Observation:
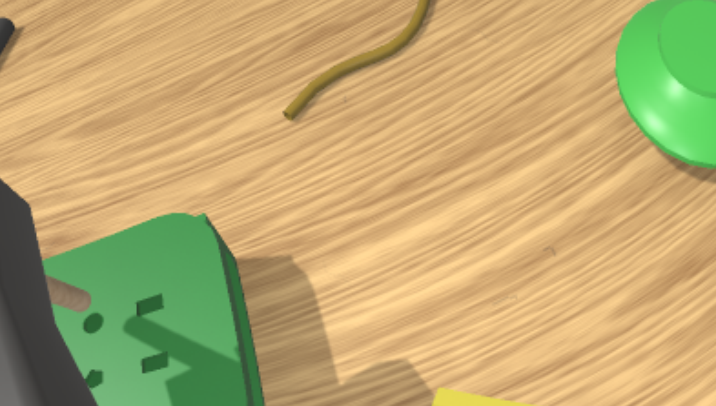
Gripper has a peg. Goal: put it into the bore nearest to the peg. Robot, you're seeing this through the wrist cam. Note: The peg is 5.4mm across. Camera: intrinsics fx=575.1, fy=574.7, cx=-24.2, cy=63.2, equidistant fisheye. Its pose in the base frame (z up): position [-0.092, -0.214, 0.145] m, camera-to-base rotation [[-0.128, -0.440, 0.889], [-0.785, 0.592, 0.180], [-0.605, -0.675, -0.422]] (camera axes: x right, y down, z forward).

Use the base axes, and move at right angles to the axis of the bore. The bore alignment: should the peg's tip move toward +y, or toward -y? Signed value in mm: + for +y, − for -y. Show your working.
Move toward the bottom of the picture ≈ 2.3 mm, along [-0.41, 0.91, 0.00]
Move away from the viewer ≈ 3.0 mm, along [0.91, 0.41, 0.00]
y: 2.3 × 0.91 + 3.0 × 0.41 = 3.3 mm
Final answer: 3.3
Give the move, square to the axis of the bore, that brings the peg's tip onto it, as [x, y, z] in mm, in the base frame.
[1.8, 3.3, 0.0]
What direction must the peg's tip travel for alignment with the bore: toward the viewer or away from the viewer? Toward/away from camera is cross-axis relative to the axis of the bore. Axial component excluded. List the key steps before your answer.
Tip at [81, 301], bore at [93, 322]
Gap along the axis ≈ 12.5 mm
Pushed straight in, it lands at [106, 321]
Its miss has a component of 9.1 px toward the viewer
Scale that way ≈ 3.07 px/mm
Offset = 9.1 / 3.07 = 3.0 mm
Final answer: away
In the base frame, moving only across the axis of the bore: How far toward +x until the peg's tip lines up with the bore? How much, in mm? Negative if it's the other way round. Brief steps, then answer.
Move toward the bottom of the picture ≈ 2.3 mm, along [-0.41, 0.91, 0.00]
Move away from the viewer ≈ 3.0 mm, along [0.91, 0.41, 0.00]
x: 2.3 × -0.41 + 3.0 × 0.91 = 1.8 mm
Final answer: 1.8
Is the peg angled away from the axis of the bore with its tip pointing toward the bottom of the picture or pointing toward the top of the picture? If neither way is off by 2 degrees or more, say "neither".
up
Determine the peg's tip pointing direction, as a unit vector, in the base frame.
[0.24, -0.09, -0.97]
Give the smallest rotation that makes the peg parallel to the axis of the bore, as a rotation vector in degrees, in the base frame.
[5, 14, 0]
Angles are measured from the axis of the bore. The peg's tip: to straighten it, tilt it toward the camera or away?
Toward, by 10°.
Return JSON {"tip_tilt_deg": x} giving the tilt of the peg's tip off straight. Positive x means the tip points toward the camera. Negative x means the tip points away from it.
{"tip_tilt_deg": -10}
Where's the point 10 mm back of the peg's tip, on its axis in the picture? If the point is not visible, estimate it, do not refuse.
[58, 292]
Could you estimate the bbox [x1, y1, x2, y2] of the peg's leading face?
[71, 290, 91, 312]
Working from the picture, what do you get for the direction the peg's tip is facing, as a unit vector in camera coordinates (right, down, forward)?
[0.63, 0.50, 0.60]
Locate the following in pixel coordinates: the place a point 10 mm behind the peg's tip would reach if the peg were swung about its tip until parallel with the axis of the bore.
[59, 282]
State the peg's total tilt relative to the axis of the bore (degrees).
15 degrees
